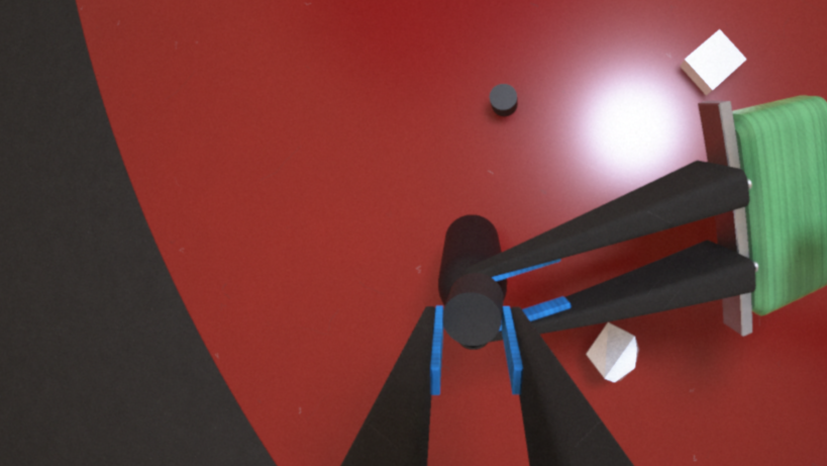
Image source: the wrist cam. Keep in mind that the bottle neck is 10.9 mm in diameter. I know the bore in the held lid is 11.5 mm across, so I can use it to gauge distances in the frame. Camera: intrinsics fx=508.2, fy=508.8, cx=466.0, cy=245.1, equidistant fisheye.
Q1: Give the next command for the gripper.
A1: Tilt the held lid's tail end 6° right, pivoting on its leading end. Move the held lid 0.0012 m left and 0.0137 m away from the camera. Then guide it straight on.
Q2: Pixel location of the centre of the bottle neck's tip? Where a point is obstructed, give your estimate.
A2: (473, 335)
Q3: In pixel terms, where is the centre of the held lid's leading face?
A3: (476, 297)
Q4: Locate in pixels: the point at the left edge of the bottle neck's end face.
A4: (456, 335)
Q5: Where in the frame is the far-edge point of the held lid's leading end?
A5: (477, 322)
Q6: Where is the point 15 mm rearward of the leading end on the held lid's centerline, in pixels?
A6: (471, 319)
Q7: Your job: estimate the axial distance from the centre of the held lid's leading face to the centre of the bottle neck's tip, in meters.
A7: 0.0027 m
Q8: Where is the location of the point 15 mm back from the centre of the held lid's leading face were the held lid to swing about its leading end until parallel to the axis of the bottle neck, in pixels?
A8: (477, 319)
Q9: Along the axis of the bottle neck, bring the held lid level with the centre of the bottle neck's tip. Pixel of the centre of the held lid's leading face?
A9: (476, 294)
